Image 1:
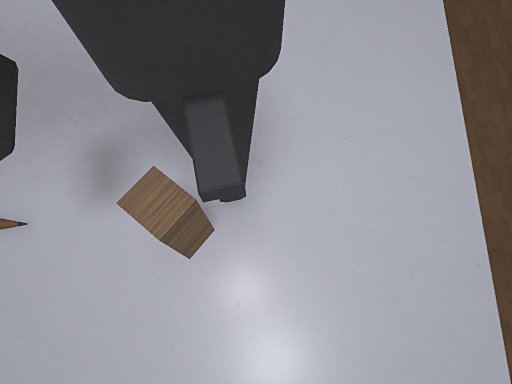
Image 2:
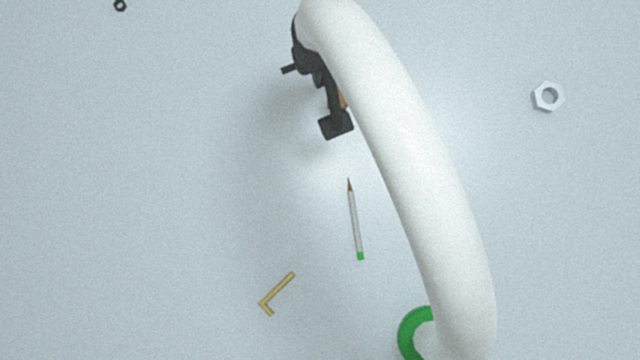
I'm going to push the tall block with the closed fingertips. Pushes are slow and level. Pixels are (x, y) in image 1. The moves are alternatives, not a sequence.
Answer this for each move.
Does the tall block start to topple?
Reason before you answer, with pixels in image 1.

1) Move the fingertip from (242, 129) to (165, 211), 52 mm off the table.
Center of mass: (174, 218)
The push is 52 mm up, and the edge of the base is 12 mm past the center of mass.
Tipping takes table friction over about 0.2, and most tables have more.
Answer: Yes.

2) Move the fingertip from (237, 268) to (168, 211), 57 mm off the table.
Center of mass: (174, 218)
The push is 57 mm up, and the edge of the base is 14 mm past the center of mass.
Tipping takes table friction over about 0.2, and most tables have more.
Answer: Yes.
